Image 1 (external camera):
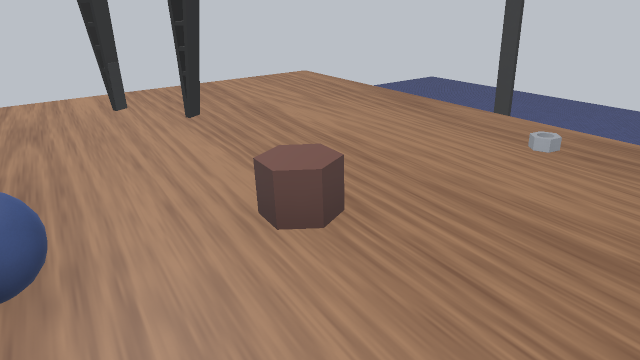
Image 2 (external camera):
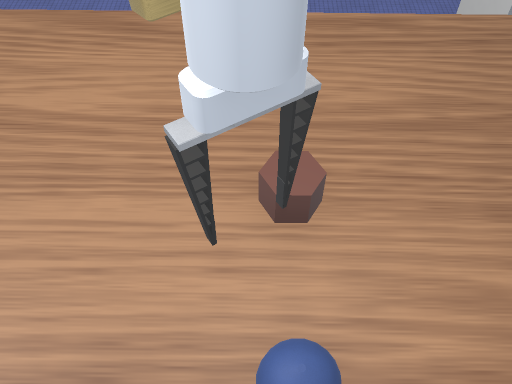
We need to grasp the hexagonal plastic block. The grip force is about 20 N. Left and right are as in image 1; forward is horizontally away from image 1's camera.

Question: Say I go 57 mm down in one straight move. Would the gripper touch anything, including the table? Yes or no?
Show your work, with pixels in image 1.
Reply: Path of the gripper's tip: (155, 112) to (168, 190)
Height above the table: 82 mm to 24 mm
Nothing is in the way.
Answer: No
